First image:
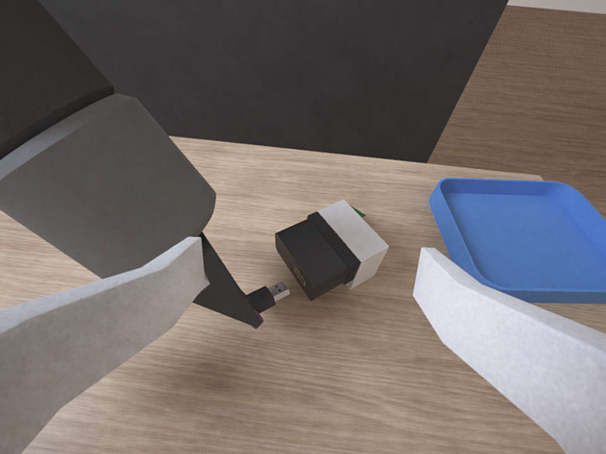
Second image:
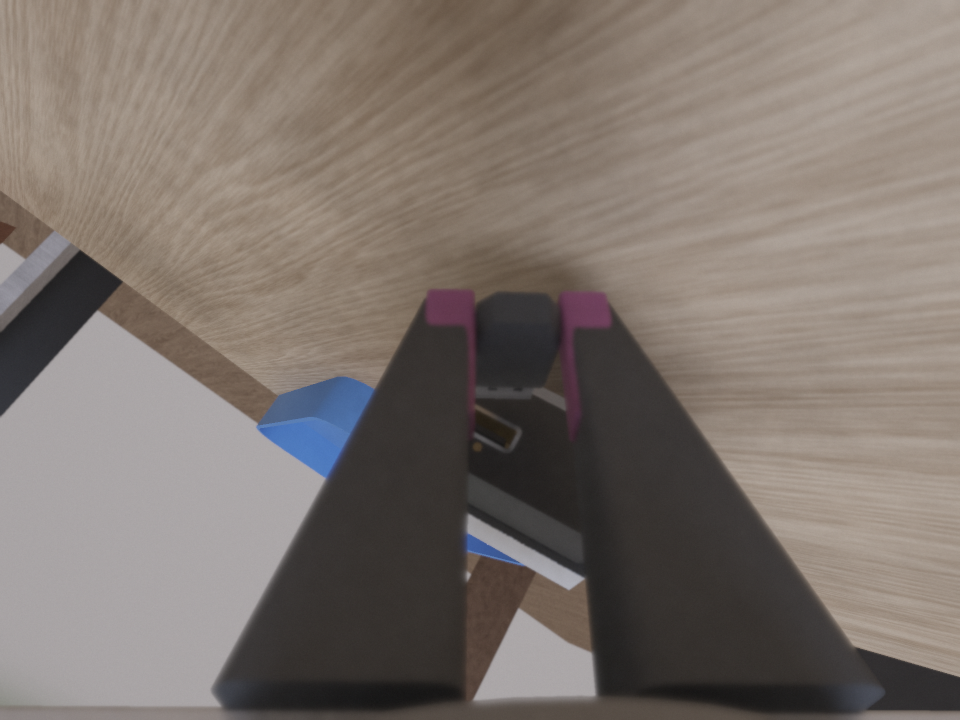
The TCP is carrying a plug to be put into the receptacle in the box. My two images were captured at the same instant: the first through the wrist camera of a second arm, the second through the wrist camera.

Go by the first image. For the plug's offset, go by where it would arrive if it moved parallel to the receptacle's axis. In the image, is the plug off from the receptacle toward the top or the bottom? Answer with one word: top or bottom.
bottom

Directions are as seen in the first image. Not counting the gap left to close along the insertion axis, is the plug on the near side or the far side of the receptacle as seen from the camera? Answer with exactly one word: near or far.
far

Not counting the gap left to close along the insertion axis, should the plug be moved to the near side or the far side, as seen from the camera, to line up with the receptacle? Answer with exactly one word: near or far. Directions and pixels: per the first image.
near

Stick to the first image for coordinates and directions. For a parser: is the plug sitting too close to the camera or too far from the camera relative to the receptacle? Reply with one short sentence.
It is too far from the camera.
